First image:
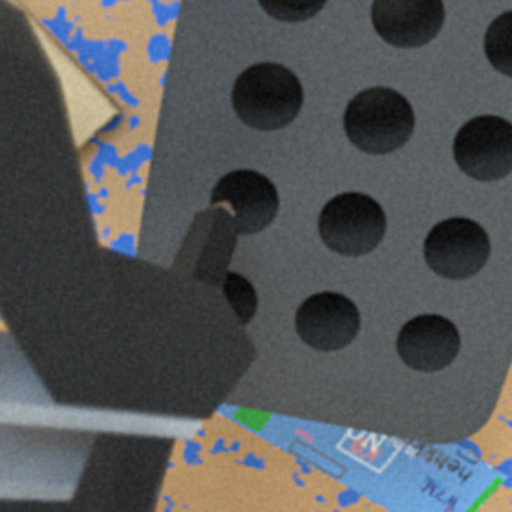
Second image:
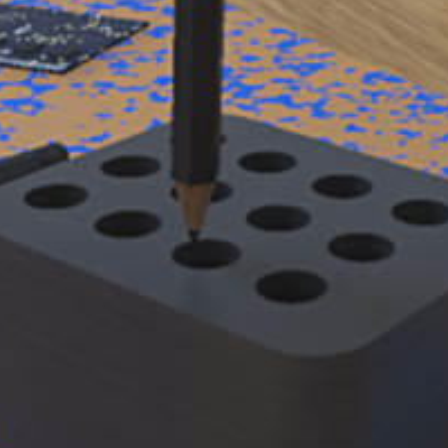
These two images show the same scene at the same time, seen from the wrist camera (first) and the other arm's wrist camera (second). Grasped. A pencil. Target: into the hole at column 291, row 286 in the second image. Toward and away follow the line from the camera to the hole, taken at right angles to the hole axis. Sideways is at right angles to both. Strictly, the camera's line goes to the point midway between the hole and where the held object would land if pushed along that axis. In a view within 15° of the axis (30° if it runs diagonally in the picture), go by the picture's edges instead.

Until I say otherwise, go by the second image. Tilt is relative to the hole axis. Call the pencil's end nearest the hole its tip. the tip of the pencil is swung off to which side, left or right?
left

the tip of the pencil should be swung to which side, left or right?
right

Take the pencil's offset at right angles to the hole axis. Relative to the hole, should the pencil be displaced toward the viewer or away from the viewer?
Toward the viewer

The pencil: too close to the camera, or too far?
Too far

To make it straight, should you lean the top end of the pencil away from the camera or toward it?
away

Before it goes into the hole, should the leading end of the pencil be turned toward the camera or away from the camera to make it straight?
toward

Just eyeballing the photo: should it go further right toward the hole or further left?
It should go further right.
